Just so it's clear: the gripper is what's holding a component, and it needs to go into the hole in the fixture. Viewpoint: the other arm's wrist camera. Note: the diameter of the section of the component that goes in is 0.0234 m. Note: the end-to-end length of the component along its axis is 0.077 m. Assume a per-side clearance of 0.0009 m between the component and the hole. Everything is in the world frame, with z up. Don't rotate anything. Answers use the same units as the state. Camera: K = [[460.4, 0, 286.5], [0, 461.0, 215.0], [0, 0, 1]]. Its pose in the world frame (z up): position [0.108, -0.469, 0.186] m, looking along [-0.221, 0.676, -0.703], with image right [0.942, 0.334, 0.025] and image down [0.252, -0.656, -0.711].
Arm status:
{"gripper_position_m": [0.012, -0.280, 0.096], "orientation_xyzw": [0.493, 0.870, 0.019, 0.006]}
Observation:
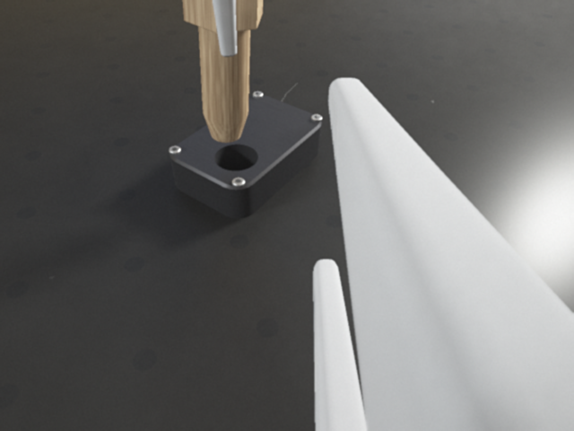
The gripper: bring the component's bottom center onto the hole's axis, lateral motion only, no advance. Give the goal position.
[0.015, -0.276, 0.096]

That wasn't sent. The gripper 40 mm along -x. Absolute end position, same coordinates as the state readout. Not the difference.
[-0.028, -0.280, 0.096]
